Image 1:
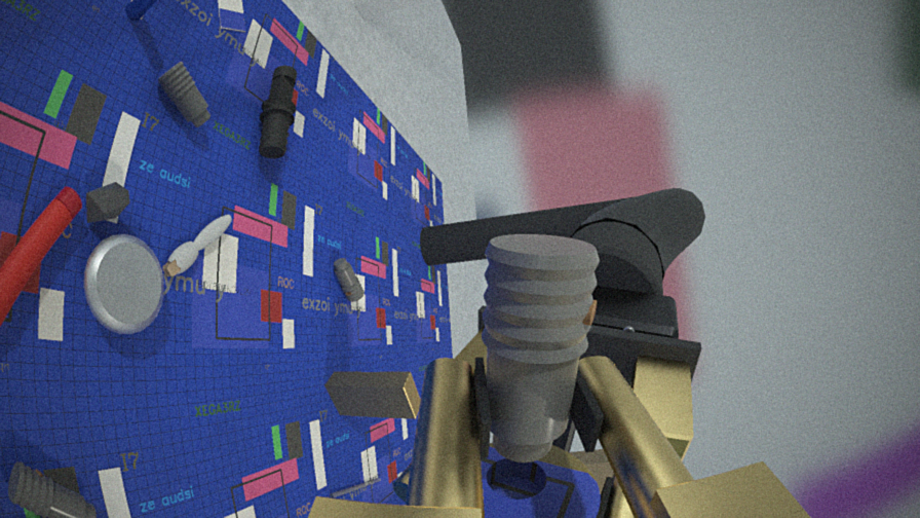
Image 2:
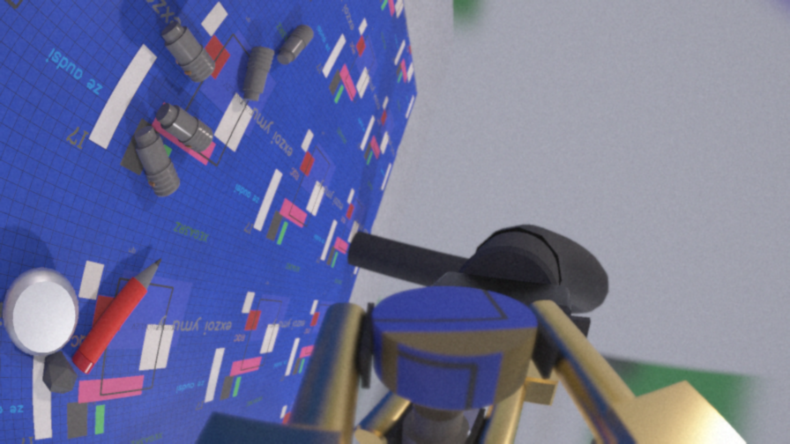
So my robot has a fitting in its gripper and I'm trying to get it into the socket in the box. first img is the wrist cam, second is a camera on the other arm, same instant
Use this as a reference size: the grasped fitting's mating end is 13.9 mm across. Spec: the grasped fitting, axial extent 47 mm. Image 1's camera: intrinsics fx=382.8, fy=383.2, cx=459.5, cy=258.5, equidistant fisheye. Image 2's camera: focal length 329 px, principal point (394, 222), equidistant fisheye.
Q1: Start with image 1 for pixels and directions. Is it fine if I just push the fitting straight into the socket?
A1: Yes. It's lined up and straight, so push it straight in.
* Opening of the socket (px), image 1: (516, 477)
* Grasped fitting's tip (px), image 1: (521, 443)
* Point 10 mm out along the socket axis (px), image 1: (521, 448)
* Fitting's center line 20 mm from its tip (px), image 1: (531, 370)
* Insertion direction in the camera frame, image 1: [-0.02, 0.97, 0.24]
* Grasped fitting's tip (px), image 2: (438, 405)
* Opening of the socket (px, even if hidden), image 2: (442, 371)
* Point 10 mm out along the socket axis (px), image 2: (439, 400)
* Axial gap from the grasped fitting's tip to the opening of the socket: 11.7 mm
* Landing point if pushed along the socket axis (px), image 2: (442, 371)
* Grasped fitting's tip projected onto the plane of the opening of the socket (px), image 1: (516, 477)
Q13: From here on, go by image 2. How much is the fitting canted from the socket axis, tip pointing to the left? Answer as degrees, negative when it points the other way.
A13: 0
